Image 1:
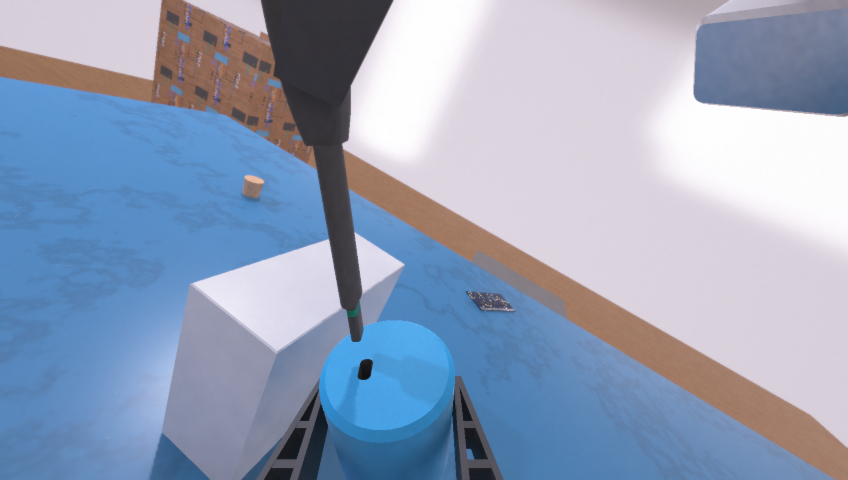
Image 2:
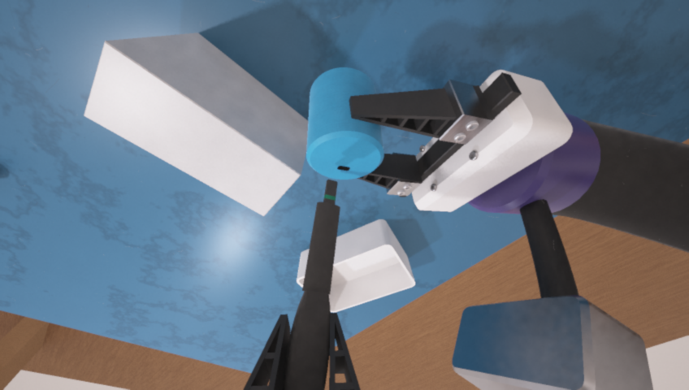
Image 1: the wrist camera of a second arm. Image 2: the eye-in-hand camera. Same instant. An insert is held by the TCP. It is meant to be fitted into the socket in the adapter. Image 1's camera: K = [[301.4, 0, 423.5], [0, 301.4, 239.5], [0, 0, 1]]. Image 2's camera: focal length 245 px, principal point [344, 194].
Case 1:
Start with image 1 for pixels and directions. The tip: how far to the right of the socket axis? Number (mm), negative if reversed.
-0.6

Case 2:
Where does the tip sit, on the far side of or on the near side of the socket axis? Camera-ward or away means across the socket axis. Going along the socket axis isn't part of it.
far side

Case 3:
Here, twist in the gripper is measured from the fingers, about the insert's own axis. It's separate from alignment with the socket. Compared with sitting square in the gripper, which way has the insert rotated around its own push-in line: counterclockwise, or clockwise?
It has rotated clockwise, by 16 degrees.

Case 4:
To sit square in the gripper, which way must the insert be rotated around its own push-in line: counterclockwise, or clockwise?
It must be rotated counterclockwise, by 16 degrees.

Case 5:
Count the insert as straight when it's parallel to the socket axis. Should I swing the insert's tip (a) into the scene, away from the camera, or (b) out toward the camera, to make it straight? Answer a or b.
a

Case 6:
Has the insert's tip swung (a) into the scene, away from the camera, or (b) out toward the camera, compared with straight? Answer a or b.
b

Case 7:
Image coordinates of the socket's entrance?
[365, 369]

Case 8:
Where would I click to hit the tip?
[357, 335]

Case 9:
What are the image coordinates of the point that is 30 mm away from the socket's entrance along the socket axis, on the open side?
[352, 286]

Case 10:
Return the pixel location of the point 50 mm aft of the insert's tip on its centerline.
[329, 155]

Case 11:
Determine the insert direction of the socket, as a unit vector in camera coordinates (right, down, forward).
[0.00, 0.85, 0.52]

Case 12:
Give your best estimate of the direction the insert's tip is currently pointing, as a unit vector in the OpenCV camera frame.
[0.03, 0.91, 0.41]

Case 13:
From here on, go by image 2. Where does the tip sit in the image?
[332, 181]

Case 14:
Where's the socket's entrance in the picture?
[343, 168]

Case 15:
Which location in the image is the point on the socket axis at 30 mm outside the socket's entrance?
[345, 222]

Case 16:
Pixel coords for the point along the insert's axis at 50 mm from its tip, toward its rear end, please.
[317, 285]

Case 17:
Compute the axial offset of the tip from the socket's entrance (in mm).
7.5 mm

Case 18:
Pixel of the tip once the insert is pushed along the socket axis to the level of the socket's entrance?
[332, 169]

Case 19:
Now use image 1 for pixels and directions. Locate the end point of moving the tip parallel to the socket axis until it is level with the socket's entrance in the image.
[360, 352]

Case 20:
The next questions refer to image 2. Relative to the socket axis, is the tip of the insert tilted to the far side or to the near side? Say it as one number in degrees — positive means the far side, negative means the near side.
0
